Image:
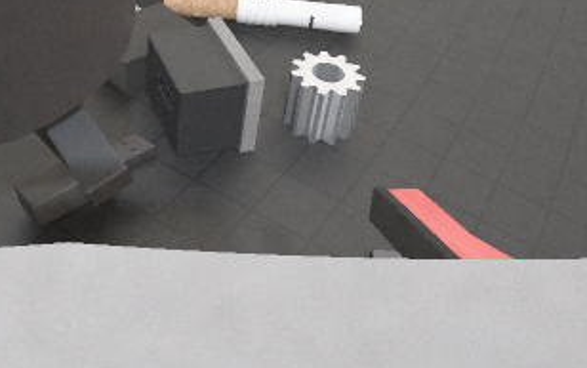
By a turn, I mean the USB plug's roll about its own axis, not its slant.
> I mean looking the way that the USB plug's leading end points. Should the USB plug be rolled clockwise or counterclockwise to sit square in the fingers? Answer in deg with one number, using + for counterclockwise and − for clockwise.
-27.5

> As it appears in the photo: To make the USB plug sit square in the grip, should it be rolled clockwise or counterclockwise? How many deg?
clockwise, 27.5°
